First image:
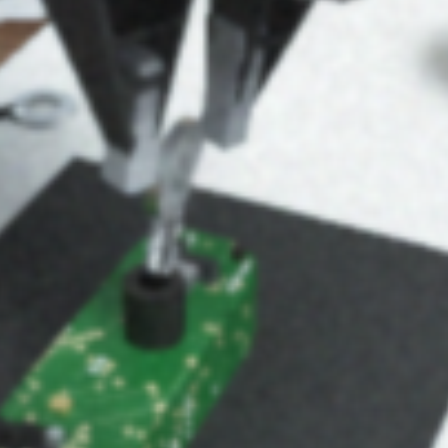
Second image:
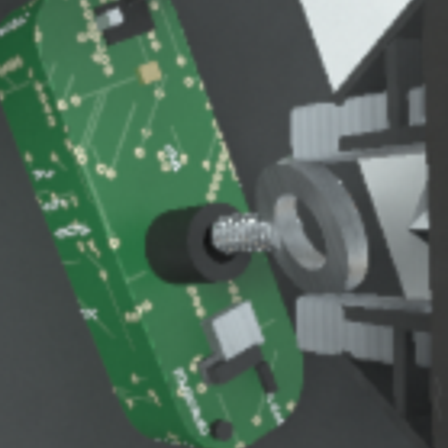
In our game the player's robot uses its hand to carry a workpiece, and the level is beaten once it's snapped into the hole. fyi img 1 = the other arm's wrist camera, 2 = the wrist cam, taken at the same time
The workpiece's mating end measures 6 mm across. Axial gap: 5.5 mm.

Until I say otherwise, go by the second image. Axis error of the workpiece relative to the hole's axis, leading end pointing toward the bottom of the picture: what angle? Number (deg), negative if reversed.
-1

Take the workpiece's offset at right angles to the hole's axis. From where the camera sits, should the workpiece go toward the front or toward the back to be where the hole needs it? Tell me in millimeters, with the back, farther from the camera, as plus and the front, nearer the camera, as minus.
+2.4 mm

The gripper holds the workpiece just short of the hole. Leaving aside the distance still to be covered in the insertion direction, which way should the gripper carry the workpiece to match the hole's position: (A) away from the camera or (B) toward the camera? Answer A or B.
A

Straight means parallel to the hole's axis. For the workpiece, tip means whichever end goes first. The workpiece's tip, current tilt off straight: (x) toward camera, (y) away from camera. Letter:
y

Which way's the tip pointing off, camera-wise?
Away from the camera.
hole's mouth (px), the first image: (154, 280)
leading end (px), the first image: (159, 265)
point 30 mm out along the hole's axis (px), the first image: (154, 154)
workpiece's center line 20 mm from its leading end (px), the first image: (171, 186)
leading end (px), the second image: (228, 234)
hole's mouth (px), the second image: (221, 242)
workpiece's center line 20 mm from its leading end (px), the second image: (293, 228)
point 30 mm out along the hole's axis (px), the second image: (343, 228)
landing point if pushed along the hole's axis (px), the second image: (208, 236)
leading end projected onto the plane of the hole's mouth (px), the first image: (159, 287)

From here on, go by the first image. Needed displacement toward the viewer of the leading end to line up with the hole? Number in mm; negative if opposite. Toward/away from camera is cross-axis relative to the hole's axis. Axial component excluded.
-2.5
